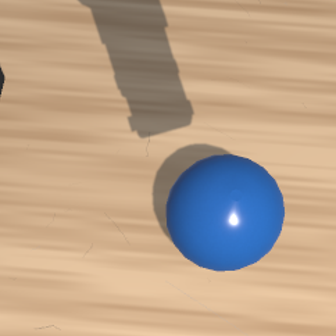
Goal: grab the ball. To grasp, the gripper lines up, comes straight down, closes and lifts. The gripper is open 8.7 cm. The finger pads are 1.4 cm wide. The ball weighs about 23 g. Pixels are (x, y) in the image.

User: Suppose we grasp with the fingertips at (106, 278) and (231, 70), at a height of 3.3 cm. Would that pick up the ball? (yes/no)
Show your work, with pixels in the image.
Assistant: Way in: clear.
The fingers overlap it by 0.1 cm from their tips.
They only catch its edge, so the first finger pushes it aside.
Answer: no
